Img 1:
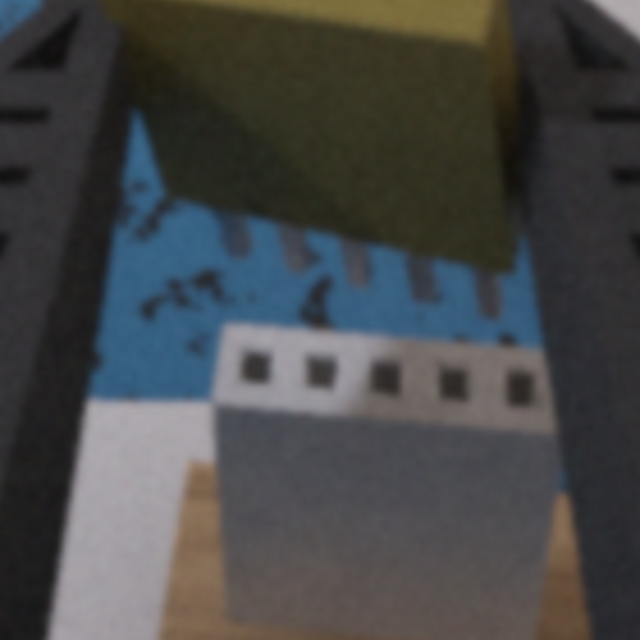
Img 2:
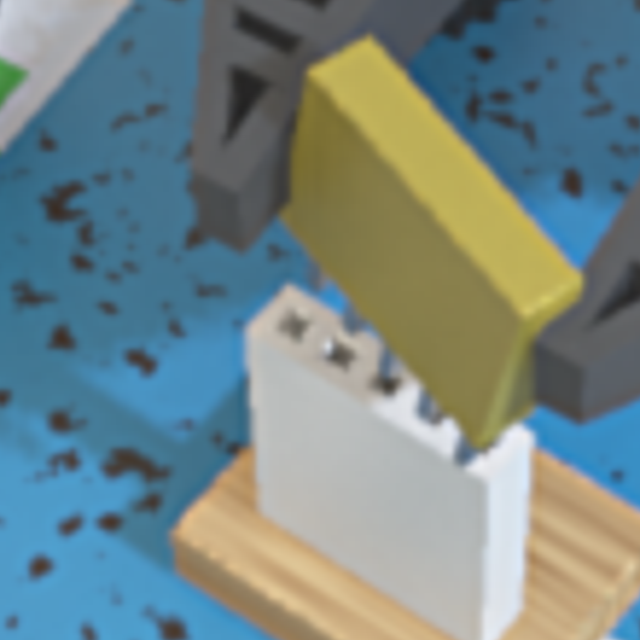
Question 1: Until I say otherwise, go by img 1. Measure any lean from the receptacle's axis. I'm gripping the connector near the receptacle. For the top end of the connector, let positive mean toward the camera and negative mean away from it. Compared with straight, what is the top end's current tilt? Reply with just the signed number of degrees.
2
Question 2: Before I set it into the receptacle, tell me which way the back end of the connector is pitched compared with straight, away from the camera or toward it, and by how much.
Toward the camera by 2°
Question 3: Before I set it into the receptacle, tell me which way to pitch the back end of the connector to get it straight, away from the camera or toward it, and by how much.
Away from the camera by 2°
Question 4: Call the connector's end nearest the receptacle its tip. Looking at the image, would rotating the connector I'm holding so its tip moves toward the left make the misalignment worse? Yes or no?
No
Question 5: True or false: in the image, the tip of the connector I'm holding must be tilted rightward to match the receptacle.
False
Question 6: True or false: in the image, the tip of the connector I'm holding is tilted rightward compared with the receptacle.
True
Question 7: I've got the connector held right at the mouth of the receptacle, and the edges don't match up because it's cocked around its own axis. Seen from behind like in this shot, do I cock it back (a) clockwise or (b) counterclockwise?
b
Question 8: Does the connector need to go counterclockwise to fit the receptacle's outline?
Yes
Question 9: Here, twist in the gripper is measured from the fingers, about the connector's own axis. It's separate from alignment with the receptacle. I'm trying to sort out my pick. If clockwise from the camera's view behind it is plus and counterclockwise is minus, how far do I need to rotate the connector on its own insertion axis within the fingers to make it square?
-20°
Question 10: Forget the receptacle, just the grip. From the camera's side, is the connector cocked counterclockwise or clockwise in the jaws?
clockwise
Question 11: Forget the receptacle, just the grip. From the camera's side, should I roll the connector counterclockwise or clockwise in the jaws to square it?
counterclockwise
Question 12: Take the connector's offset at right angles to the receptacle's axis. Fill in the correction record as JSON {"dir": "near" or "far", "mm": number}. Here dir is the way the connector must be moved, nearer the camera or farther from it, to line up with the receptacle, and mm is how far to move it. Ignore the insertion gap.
{"dir": "near", "mm": 2.8}
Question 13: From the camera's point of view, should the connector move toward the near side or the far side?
Toward the near side.
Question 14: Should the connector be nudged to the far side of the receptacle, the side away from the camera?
No
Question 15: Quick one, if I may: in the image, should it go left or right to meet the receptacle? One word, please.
right
